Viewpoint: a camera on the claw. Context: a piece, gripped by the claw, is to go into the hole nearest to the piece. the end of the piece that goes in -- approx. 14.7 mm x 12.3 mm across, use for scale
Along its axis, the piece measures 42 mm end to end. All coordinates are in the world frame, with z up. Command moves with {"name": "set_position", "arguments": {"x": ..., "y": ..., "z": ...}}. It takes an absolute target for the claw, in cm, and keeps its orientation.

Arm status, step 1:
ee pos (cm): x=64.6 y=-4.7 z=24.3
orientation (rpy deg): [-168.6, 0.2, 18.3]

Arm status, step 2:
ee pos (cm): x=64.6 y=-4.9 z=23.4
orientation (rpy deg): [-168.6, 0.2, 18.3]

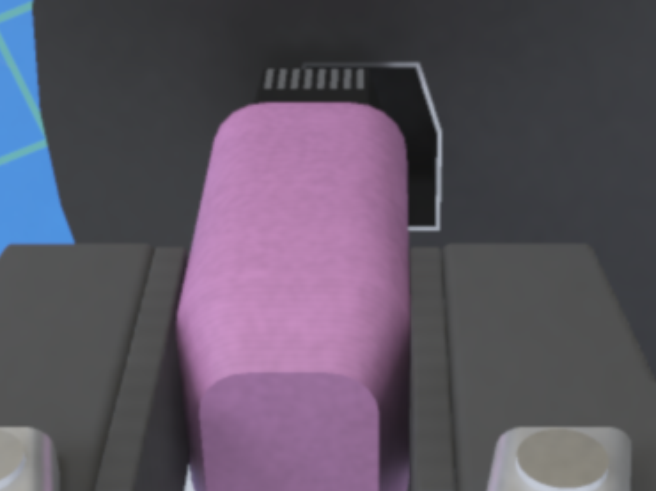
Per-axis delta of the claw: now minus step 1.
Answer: x=0.0 y=-0.2 z=-0.9
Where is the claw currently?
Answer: x=64.6 y=-4.9 z=23.4
